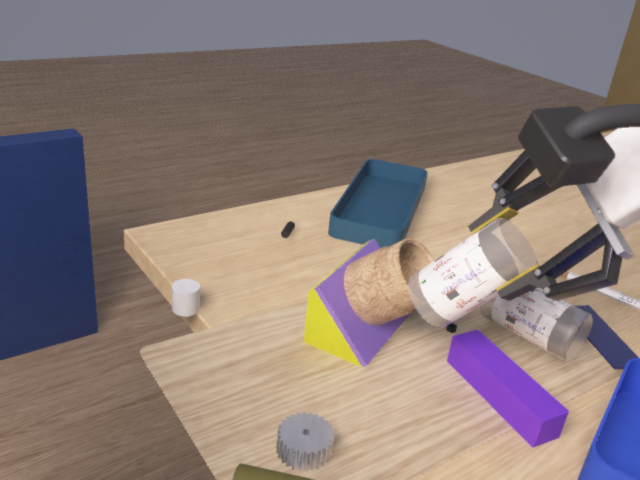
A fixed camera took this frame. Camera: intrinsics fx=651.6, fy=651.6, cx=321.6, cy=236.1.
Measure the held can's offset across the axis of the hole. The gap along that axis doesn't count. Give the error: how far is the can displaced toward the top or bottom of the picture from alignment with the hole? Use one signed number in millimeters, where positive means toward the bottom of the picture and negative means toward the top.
+28 mm
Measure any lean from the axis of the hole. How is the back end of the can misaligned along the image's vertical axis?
Tilted up
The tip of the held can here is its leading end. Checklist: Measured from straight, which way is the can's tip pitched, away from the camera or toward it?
The tip is pitched 4° toward the camera.
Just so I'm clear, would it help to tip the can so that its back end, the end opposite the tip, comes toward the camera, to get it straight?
Yes
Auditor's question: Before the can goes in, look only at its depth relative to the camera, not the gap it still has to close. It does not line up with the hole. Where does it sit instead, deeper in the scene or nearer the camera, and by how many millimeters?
Nearer the camera, 28 mm
